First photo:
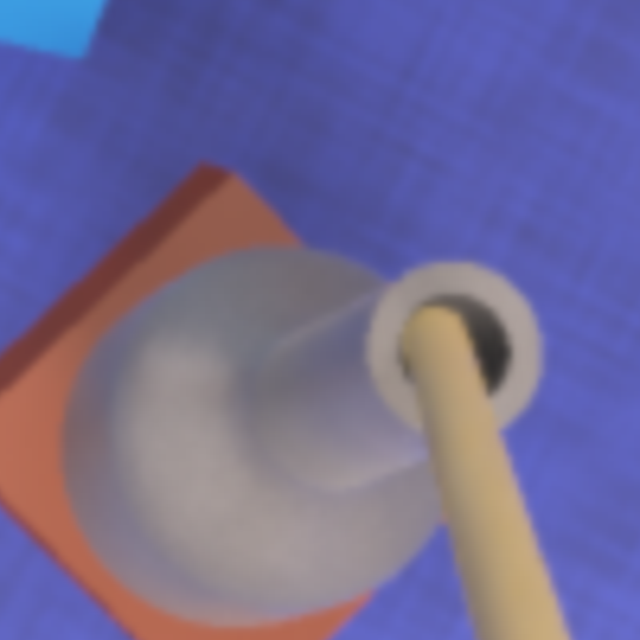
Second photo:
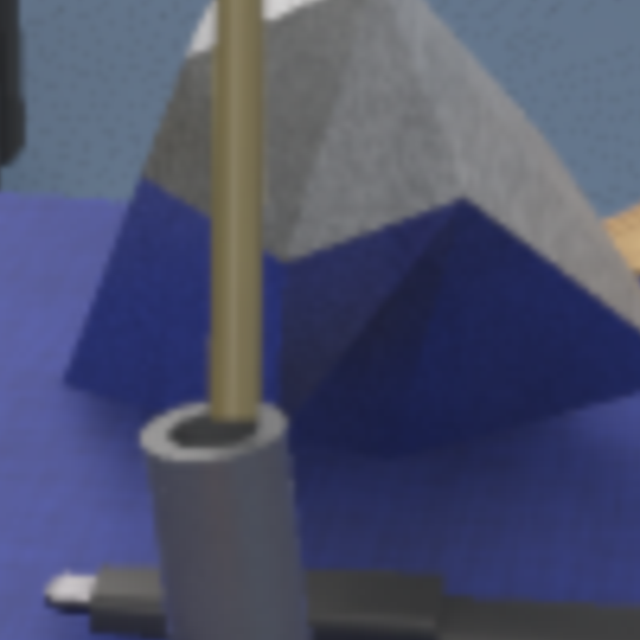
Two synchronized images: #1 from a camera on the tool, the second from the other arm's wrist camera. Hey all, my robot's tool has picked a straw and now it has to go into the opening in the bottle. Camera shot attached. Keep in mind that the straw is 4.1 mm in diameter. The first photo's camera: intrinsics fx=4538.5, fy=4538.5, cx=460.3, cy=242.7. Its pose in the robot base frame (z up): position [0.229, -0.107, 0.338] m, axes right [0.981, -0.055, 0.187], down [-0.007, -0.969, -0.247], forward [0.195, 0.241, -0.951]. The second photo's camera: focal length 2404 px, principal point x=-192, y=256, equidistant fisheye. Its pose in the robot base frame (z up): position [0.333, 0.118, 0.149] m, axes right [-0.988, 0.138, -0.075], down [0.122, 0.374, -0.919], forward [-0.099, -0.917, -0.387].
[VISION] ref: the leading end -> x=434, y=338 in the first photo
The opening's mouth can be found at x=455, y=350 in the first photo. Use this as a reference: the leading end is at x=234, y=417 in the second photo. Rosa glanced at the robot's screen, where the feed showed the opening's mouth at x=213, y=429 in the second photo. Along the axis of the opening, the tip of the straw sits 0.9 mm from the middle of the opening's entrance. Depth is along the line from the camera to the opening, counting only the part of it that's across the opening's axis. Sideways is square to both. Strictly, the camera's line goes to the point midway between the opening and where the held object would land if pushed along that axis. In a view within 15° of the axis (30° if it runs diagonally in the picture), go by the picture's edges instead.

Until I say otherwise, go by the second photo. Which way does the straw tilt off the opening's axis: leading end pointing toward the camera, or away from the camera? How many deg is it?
Toward, 20 degrees
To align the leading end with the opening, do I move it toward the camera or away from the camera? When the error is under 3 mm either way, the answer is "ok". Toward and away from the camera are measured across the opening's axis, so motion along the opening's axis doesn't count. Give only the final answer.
ok
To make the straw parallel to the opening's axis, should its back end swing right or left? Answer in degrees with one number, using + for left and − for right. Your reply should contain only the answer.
9
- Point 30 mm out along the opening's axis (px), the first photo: x=602, y=284
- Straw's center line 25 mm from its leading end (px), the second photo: x=238, y=99
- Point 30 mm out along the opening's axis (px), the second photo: x=163, y=63
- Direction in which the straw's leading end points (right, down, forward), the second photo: [-0.02, 1.00, -0.01]
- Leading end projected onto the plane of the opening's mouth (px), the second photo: x=235, y=427
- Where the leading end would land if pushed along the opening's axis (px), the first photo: x=430, y=340
